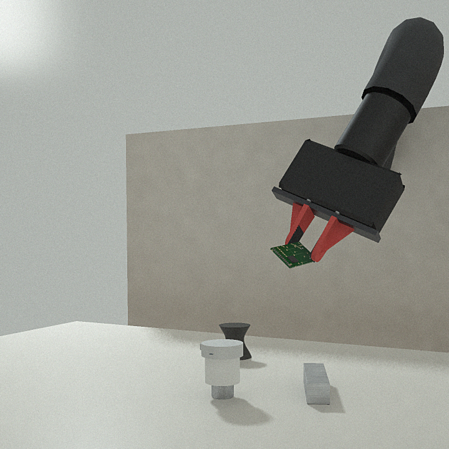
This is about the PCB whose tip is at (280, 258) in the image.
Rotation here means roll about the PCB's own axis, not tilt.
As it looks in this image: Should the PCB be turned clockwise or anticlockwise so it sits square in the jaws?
Anticlockwise
